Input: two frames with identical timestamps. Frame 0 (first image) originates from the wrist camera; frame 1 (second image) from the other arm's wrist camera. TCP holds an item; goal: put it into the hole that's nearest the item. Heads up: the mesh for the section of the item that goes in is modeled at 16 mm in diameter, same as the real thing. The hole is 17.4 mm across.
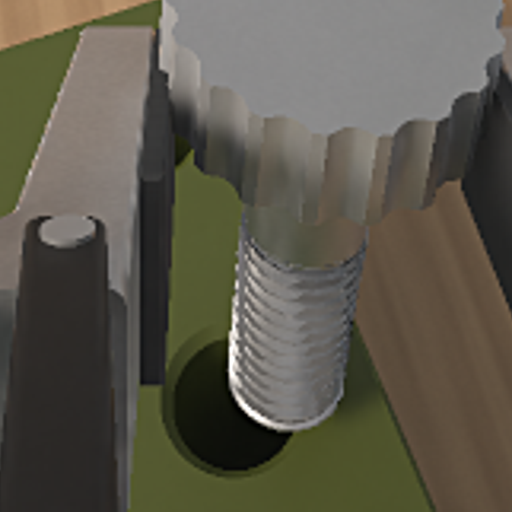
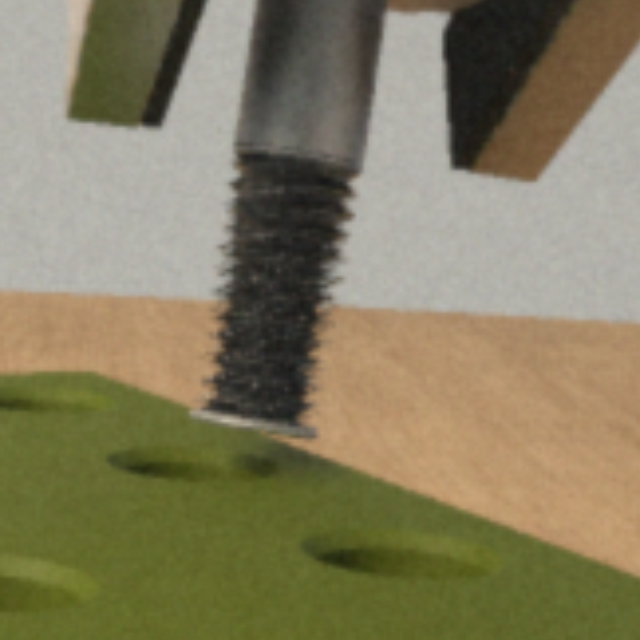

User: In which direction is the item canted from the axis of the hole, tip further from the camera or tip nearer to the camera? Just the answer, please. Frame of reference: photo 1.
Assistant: nearer

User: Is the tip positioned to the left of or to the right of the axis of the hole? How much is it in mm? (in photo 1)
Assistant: right, 7.0 mm

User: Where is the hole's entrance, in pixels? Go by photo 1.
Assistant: (235, 395)

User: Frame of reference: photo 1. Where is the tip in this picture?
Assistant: (285, 376)

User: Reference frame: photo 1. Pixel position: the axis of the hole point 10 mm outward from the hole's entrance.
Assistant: (230, 358)

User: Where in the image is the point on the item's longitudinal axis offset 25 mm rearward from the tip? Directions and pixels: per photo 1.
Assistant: (301, 251)

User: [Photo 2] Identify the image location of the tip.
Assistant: (253, 429)

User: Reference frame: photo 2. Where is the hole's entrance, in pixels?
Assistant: (193, 464)

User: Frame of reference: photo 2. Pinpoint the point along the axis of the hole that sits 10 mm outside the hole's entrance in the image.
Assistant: (198, 379)

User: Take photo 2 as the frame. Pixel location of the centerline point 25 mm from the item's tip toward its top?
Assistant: (288, 219)

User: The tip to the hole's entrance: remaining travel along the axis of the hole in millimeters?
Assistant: 4.3 mm

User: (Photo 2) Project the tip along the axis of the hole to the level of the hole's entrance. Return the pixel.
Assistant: (251, 465)

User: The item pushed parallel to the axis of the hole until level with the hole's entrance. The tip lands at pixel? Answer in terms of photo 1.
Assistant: (286, 391)
